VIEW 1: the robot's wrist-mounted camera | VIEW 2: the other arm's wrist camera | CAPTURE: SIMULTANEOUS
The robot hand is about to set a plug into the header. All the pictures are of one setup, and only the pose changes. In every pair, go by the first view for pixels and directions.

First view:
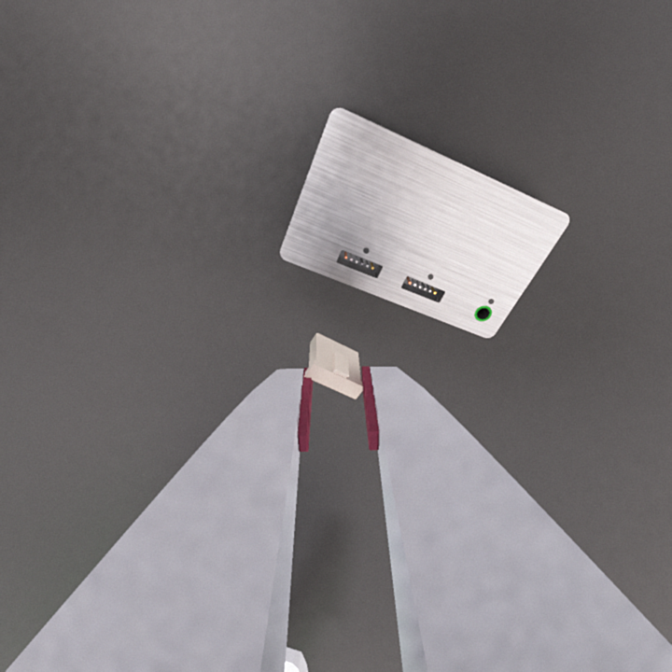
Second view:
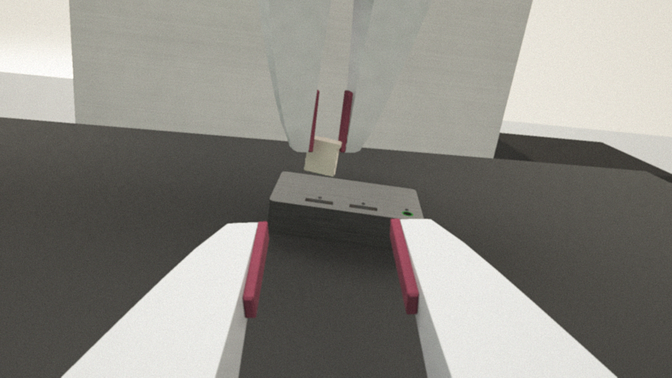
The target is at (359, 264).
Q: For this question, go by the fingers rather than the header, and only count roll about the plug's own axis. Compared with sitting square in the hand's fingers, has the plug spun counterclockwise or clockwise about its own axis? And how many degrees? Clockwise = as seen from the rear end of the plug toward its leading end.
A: 32 degrees clockwise
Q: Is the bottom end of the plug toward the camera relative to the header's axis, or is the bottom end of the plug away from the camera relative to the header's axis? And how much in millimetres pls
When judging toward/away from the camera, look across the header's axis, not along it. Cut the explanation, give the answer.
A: 17.7 mm away

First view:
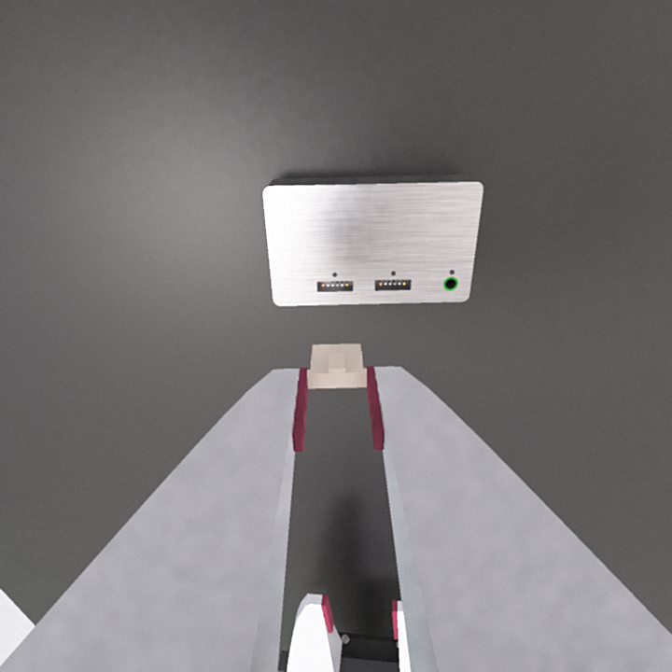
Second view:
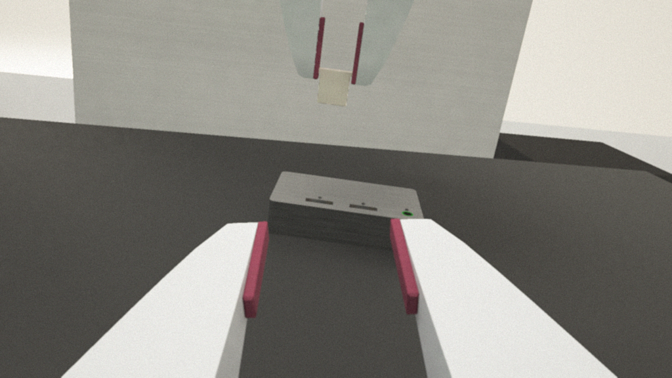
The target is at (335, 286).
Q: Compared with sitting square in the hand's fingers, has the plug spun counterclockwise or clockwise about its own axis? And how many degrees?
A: 0 degrees
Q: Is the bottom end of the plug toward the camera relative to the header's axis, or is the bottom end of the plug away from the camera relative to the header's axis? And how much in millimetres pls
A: 0.0 mm

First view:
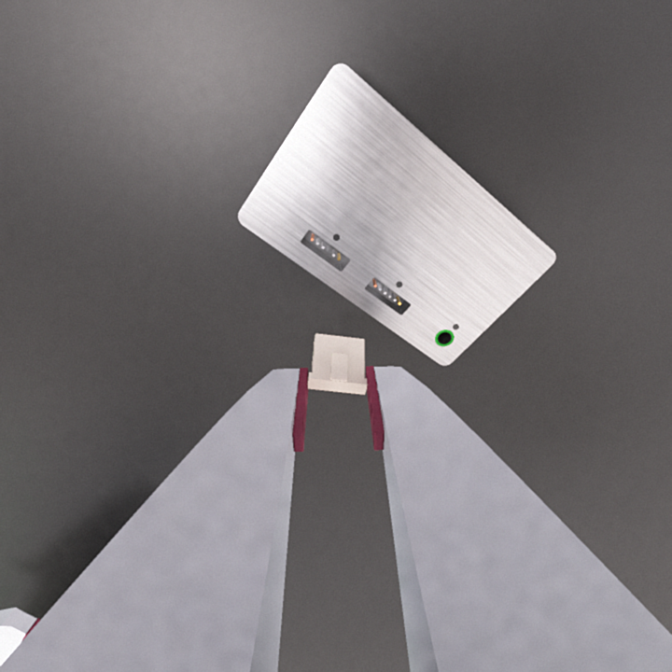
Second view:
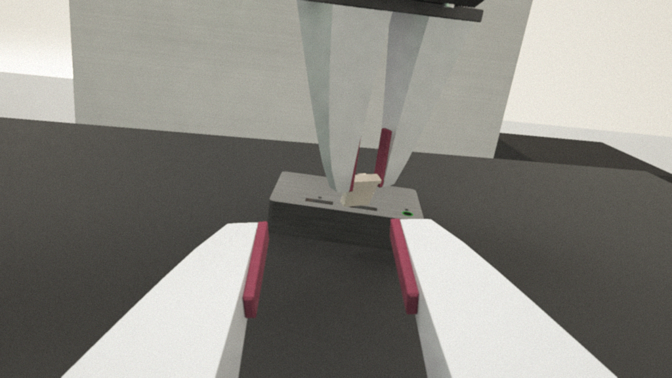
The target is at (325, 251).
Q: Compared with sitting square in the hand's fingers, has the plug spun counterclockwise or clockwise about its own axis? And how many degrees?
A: 8 degrees clockwise
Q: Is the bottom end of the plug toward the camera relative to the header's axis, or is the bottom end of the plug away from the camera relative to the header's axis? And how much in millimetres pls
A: 25.3 mm away

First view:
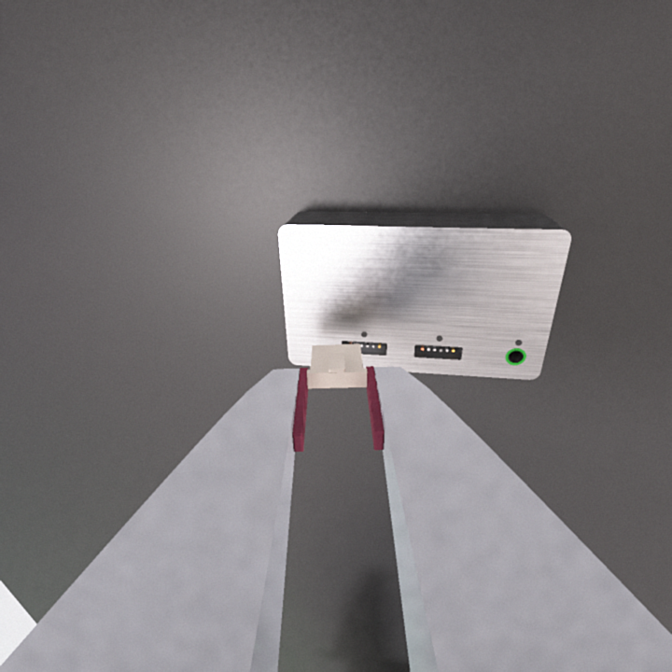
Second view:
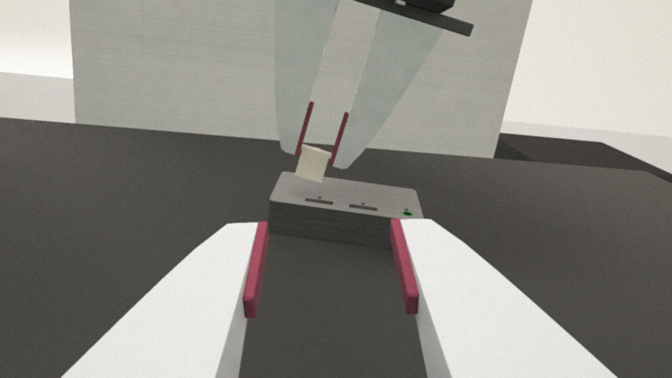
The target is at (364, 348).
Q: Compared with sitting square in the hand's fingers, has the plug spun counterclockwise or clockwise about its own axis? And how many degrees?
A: 0 degrees
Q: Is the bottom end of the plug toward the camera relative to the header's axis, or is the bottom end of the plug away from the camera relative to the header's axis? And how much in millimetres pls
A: 2.8 mm toward

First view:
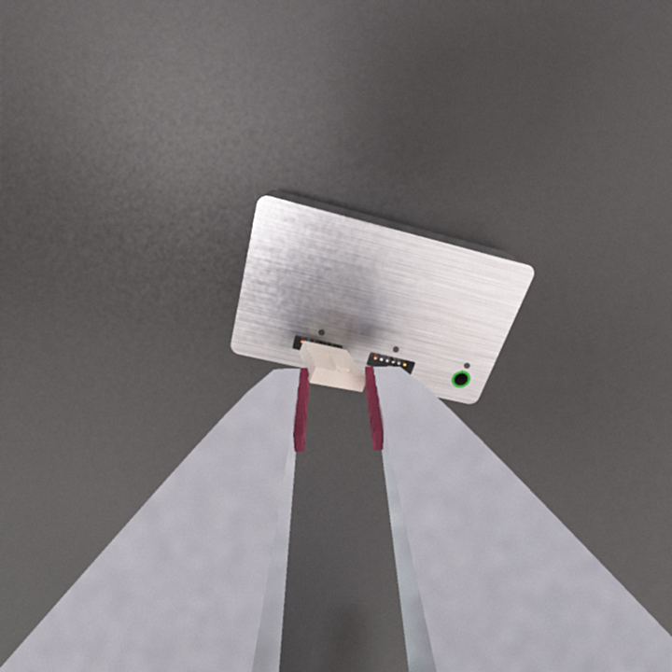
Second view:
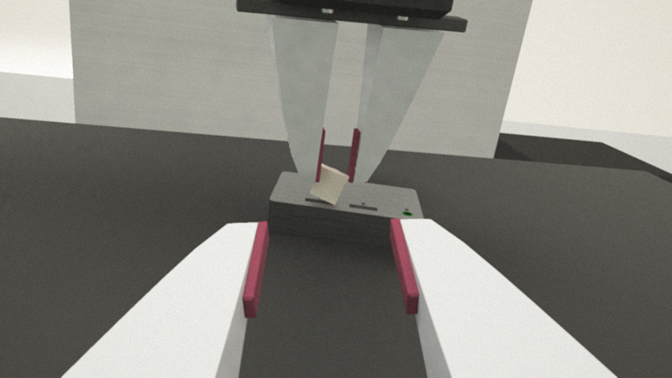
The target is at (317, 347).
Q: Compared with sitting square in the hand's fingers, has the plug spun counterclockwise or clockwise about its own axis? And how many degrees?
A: 23 degrees clockwise
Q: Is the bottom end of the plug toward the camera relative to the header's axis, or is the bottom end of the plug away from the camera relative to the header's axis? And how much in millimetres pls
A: 0.5 mm away
